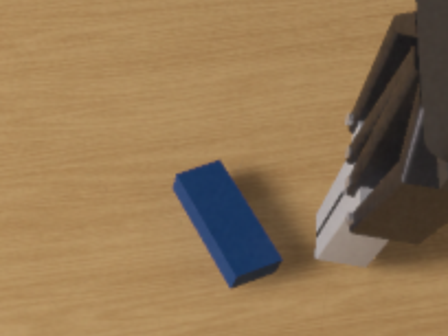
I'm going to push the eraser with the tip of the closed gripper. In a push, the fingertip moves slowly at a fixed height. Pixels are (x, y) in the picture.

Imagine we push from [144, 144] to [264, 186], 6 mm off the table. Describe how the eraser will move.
It slides, and turns clockwise by about 45° (seen from above).
